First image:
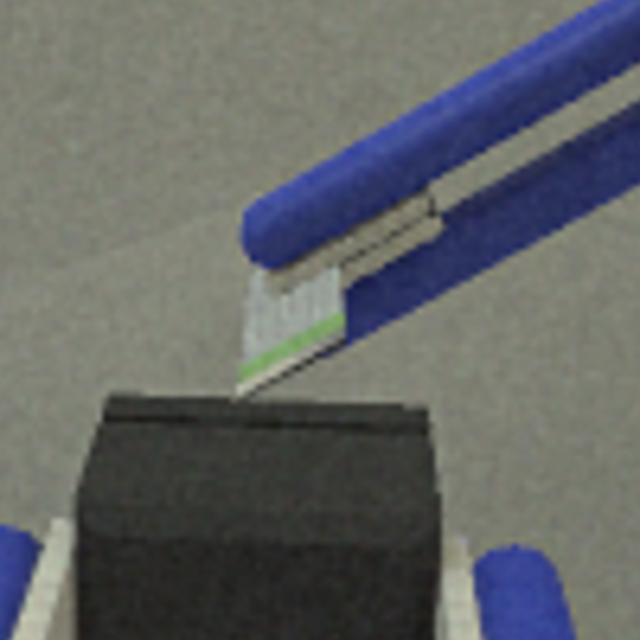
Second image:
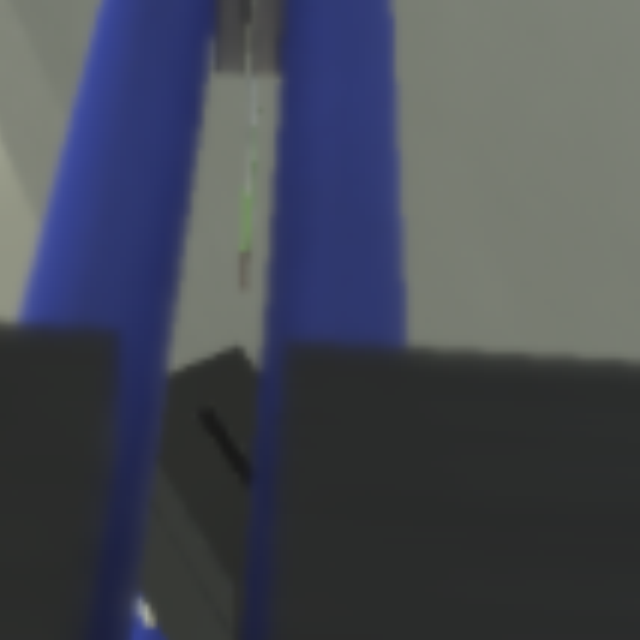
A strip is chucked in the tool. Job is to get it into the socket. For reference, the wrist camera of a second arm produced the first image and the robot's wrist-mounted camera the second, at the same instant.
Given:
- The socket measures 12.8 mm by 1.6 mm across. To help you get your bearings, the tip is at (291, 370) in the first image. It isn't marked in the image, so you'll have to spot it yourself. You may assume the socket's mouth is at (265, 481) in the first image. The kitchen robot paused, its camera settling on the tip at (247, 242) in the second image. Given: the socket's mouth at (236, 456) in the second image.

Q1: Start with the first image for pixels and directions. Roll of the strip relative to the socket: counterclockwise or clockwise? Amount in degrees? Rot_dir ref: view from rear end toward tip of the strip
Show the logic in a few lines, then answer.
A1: Across its tip, its midline runs from (238, 399) to (345, 340)
Matched to the socket, that would run from (230, 368) to (353, 372)
So it's rolled about 32° clockwise
Answer: 32 deg clockwise
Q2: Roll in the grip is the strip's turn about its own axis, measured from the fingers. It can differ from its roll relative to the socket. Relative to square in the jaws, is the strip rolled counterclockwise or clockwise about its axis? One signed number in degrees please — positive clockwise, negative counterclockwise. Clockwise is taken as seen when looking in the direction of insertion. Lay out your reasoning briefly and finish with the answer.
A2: Across its tip, its midline runs from (238, 399) to (345, 340)
Square in the fingers, that would run from (238, 399) to (345, 340)
So it's rolled about 0°
Answer: 0
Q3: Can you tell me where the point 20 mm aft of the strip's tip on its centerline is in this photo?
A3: (292, 314)
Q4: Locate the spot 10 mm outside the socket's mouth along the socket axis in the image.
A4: (269, 436)
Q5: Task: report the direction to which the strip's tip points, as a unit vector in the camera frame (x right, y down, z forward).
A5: [-0.02, 0.37, -0.93]
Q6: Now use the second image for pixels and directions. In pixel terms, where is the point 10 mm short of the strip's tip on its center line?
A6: (251, 148)
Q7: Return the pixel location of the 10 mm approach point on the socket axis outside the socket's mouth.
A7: (237, 378)
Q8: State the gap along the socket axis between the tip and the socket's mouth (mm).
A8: 27.5
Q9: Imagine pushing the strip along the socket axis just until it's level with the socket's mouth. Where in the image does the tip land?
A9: (243, 468)
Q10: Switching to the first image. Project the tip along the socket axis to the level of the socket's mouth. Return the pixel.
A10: (284, 481)
